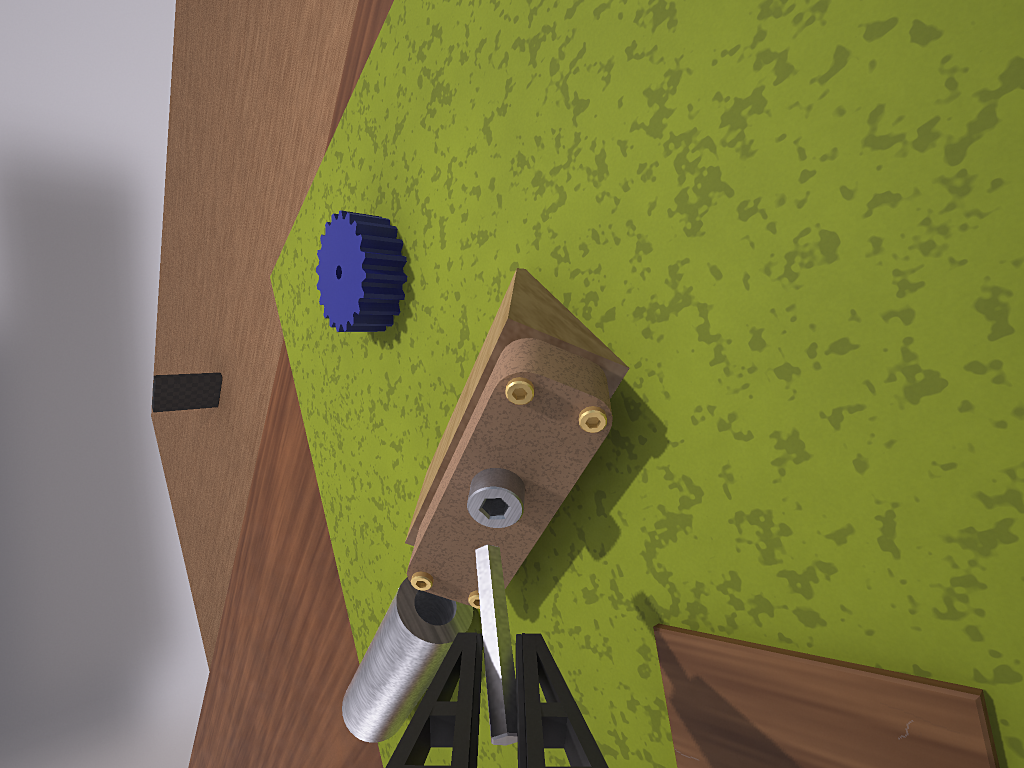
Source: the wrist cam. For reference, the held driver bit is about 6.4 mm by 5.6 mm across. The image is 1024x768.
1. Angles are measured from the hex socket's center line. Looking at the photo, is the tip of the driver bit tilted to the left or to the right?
To the left.
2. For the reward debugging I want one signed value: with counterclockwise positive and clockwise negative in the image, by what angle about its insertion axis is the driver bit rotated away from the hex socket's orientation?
21°
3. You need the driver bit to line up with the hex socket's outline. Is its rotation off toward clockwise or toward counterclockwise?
It's off toward counterclockwise.
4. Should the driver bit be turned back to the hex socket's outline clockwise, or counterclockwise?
clockwise
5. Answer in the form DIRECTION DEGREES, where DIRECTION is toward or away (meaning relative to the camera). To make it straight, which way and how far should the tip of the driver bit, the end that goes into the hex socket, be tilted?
away 8
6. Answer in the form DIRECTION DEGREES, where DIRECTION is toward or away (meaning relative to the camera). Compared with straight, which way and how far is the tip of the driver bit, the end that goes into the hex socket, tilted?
toward 8
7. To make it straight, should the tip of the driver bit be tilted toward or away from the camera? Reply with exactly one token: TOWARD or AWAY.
AWAY
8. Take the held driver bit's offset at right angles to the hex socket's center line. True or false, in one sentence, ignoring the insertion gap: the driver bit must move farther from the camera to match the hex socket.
False, it must not move farther from the camera.
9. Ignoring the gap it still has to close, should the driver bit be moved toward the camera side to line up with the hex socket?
Yes
